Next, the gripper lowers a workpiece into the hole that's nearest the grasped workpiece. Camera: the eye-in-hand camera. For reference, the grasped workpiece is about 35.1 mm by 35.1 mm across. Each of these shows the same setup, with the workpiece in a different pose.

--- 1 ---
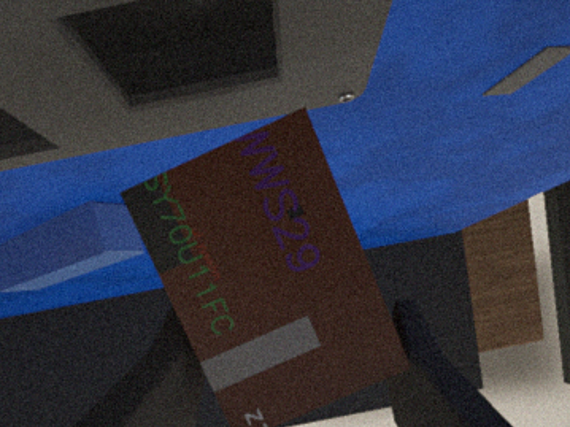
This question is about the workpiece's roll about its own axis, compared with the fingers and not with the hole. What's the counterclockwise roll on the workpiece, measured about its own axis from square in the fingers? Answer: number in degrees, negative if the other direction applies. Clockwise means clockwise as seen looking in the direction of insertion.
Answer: 0
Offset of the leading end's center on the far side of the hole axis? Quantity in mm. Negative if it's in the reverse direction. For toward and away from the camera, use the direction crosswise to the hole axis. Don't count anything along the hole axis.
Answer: -1.3
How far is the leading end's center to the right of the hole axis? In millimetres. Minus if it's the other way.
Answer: 2.6
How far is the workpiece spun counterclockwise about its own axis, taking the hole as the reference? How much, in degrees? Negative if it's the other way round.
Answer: 0
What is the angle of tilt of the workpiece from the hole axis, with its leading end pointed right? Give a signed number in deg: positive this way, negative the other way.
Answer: -13

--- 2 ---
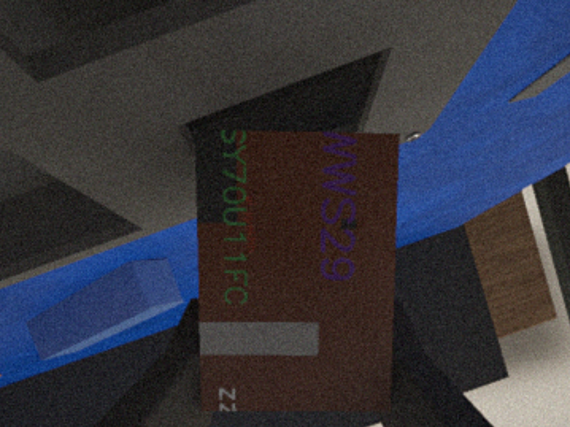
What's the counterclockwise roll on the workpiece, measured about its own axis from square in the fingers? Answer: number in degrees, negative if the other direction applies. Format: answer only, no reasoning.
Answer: -1
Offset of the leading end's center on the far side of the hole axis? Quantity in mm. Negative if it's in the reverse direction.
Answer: -0.3
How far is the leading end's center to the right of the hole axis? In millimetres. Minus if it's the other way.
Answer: 0.0
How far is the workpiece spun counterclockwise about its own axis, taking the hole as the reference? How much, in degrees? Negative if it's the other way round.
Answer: -1
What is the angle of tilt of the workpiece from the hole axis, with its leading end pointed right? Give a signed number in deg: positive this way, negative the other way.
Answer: 20

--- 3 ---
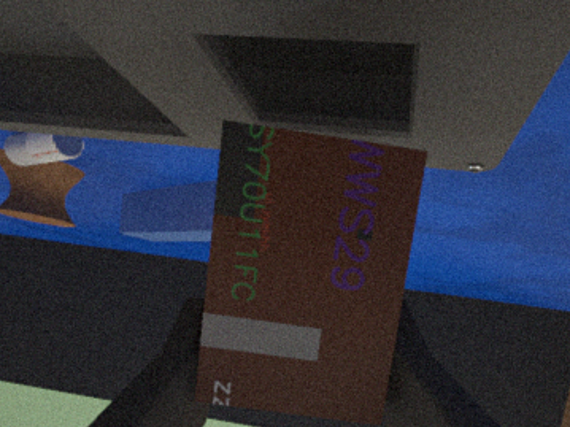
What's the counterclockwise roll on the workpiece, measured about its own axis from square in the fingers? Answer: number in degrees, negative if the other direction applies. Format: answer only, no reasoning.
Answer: 0
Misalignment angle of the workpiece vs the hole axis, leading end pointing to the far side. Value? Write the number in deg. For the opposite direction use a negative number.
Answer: -2
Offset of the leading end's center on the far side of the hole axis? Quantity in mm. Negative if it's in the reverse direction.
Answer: -0.2
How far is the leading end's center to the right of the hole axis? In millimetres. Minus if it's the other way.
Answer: 2.3
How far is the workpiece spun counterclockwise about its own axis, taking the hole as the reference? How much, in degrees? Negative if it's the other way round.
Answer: -12
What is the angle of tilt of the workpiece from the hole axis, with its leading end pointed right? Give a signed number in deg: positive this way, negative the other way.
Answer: -1

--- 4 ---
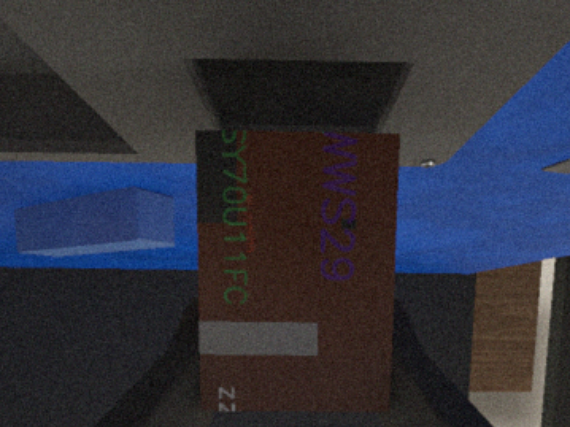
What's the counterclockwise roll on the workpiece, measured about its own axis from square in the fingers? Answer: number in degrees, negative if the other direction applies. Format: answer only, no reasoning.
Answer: 0
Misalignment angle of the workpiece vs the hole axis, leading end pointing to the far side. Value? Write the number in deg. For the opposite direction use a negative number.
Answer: 0
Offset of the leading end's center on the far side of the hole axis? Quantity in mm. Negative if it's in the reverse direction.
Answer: 0.3
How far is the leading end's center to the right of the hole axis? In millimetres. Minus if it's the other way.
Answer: 0.0
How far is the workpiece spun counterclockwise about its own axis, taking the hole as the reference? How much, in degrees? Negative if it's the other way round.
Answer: 0
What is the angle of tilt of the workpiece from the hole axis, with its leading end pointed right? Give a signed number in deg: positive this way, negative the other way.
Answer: 0

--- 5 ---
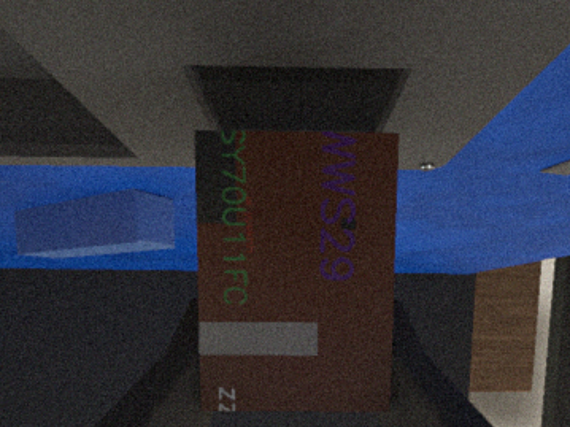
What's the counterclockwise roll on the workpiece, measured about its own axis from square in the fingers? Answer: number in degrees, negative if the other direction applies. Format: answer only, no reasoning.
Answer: 0
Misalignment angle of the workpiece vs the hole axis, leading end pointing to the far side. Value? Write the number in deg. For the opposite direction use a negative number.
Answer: 0
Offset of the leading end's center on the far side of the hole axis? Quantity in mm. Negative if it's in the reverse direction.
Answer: 0.0
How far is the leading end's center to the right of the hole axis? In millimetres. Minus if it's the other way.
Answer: 0.0
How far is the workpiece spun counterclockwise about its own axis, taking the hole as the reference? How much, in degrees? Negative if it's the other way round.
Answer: 0
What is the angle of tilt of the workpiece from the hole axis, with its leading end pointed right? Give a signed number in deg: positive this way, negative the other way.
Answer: 0

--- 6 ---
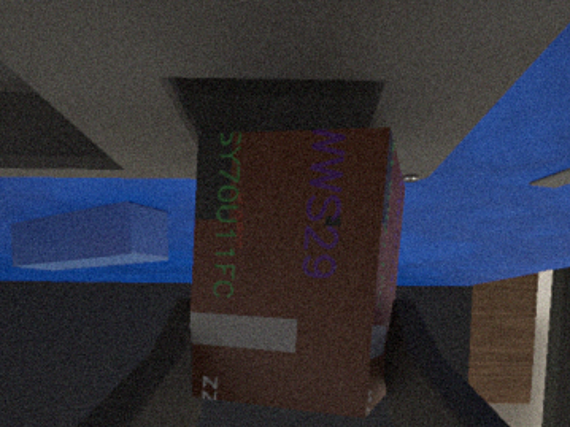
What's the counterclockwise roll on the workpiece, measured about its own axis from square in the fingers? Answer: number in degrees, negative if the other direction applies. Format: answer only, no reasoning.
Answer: 17
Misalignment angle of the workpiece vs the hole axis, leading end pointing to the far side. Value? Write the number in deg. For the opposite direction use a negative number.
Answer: 0
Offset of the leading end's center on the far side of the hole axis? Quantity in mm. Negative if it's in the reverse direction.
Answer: 0.2
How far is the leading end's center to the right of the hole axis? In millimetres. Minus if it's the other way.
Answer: 7.8
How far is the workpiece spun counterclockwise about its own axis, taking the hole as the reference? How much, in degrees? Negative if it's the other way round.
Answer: 17
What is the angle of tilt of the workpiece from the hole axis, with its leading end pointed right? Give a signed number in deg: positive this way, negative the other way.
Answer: 4

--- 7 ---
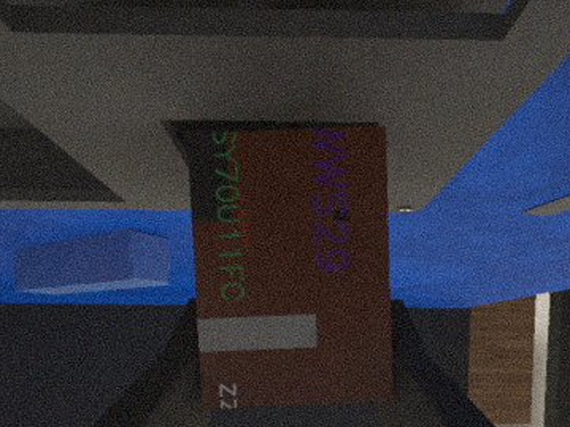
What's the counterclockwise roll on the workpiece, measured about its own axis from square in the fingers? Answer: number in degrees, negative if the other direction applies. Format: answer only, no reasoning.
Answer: 0
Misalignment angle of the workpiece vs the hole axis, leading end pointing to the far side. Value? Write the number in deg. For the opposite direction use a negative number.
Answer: 0
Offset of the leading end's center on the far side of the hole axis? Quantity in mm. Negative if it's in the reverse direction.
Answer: -0.7
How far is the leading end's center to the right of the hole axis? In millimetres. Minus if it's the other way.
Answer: 2.9
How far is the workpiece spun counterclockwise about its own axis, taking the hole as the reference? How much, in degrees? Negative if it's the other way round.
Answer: 0
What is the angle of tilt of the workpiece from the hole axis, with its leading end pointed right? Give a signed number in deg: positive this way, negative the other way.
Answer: -3

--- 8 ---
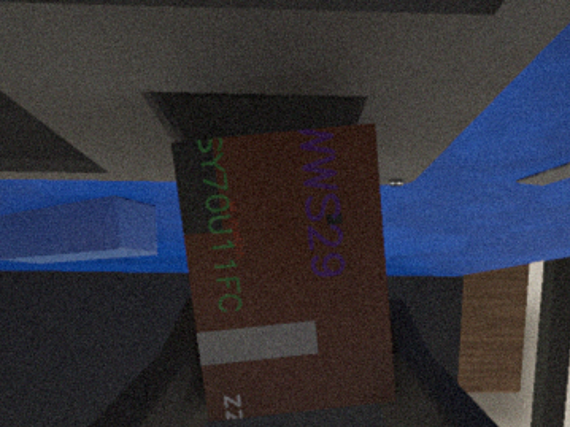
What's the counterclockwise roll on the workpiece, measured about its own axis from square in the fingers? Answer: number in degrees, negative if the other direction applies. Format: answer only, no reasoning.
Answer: -1
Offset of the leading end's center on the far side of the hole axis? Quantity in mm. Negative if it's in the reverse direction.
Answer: -1.1
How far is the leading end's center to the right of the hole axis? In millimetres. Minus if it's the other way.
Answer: 3.0
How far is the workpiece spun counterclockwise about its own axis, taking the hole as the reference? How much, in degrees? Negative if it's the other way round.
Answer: 0
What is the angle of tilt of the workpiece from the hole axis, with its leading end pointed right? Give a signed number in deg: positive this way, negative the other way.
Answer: -6
